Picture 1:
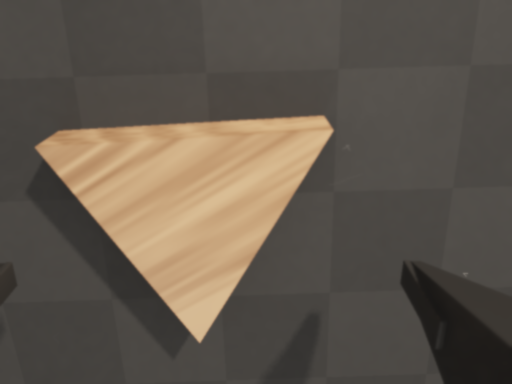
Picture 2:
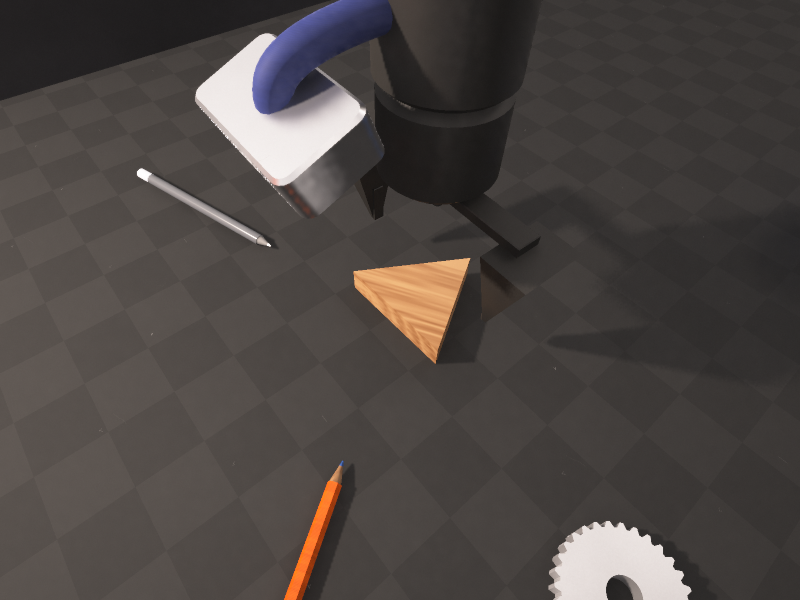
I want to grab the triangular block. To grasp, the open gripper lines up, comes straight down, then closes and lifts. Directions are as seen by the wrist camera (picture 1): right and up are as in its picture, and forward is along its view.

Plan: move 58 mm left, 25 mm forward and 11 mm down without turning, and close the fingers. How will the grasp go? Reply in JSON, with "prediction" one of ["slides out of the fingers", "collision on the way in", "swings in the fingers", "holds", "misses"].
{"prediction": "collision on the way in"}

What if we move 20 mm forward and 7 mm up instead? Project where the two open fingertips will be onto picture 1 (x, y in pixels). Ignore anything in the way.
(50, 237) and (380, 236)

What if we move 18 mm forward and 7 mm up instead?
(47, 237) and (382, 236)
